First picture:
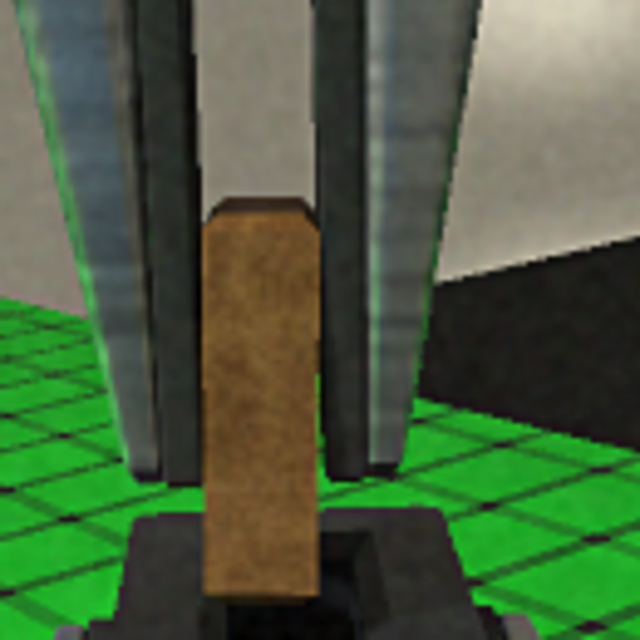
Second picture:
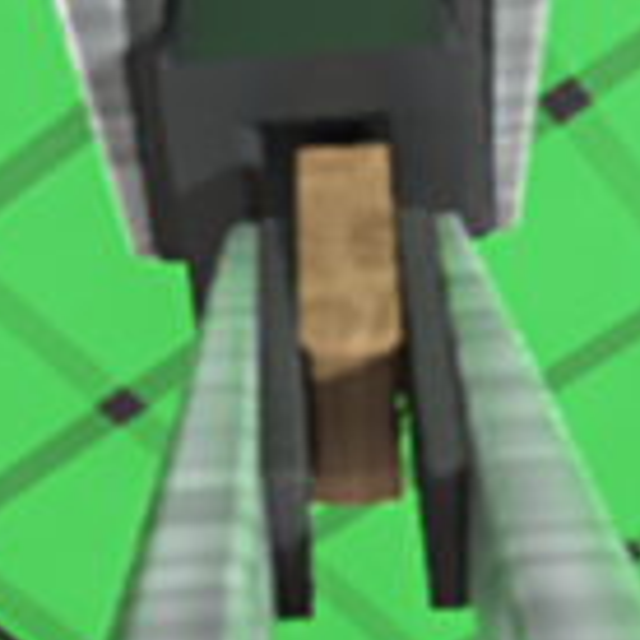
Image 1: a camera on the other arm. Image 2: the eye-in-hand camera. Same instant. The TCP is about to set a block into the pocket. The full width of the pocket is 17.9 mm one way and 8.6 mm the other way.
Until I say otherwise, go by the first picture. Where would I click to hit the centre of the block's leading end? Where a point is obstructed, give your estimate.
(262, 571)
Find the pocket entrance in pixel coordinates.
(292, 583)
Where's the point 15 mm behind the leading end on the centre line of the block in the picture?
(262, 332)
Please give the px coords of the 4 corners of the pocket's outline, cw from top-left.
(226, 540), (352, 537), (368, 631), (223, 636)
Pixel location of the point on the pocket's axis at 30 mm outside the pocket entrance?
(280, 94)
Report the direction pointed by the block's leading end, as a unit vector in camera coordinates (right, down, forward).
[-0.01, 0.95, 0.31]
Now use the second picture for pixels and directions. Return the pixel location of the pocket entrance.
(323, 232)
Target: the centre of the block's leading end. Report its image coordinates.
(347, 225)
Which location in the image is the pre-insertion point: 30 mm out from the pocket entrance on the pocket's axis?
(339, 499)
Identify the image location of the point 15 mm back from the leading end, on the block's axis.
(351, 356)
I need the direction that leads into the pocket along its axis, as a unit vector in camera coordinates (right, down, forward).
[-0.03, -0.57, 0.82]
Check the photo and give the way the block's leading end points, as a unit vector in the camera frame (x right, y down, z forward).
[-0.01, -0.62, 0.79]
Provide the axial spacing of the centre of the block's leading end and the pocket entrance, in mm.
1
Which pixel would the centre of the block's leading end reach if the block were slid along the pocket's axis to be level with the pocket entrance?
(346, 215)
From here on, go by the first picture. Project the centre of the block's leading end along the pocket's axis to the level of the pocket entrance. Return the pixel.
(262, 591)
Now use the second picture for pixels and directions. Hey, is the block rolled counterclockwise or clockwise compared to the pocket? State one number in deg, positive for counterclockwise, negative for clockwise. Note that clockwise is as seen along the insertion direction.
-1.1
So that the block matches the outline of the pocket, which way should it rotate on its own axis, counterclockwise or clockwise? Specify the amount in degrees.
1.1° counterclockwise
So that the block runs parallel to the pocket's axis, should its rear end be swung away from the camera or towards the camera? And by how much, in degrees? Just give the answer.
3.4° towards
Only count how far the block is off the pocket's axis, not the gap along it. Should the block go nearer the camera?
No
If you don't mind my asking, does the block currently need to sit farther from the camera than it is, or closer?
farther
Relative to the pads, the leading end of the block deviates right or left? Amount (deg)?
1.8° right
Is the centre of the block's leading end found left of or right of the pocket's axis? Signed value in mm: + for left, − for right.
-2
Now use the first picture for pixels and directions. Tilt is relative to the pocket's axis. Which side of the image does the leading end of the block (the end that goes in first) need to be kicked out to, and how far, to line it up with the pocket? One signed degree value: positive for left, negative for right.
-1.7°
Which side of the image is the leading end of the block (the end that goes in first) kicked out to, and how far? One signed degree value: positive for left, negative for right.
1.7°
